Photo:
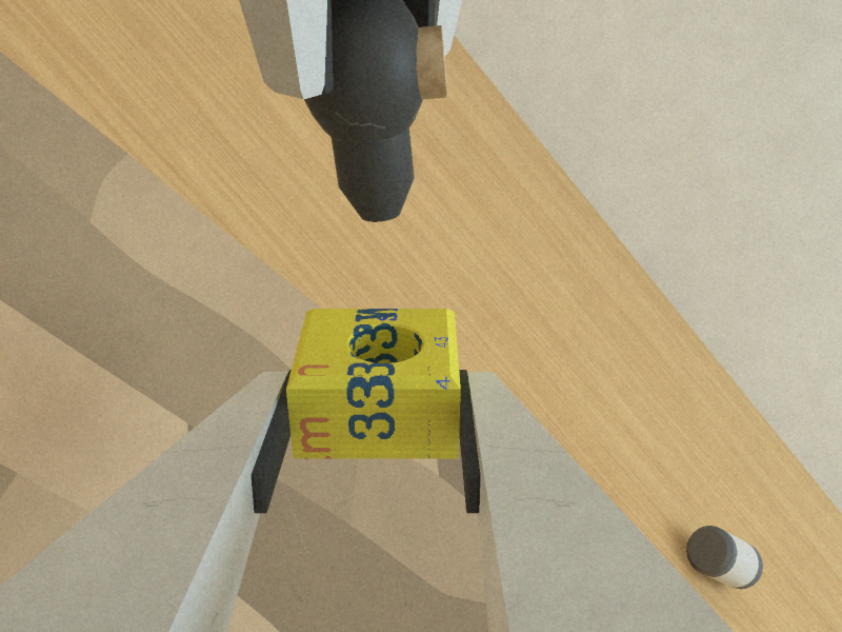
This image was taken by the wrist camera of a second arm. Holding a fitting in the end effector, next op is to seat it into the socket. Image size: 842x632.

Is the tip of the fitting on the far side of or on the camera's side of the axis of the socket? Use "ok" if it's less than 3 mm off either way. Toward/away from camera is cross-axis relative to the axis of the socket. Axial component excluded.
ok
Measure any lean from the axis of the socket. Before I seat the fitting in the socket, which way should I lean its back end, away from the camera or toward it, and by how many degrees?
Toward the camera, by 2 degrees.
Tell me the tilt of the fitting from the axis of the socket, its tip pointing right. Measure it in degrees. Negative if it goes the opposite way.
5
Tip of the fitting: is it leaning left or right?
Right.
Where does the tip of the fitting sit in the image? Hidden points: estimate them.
(380, 214)
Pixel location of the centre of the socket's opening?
(385, 342)
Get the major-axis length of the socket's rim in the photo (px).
73
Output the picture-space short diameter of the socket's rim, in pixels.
38
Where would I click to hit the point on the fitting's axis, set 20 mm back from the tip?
(364, 88)
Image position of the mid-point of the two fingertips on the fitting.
(365, 74)
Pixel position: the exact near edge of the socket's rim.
(386, 362)
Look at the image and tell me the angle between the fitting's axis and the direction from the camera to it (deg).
70
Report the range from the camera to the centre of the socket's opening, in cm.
13.9 cm
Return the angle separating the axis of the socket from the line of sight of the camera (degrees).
59
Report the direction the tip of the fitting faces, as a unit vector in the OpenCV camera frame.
[0.10, 0.89, 0.45]
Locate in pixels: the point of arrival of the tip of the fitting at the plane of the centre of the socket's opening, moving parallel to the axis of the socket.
(383, 342)
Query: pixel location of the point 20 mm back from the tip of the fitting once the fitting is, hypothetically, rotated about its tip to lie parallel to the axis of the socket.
(377, 89)
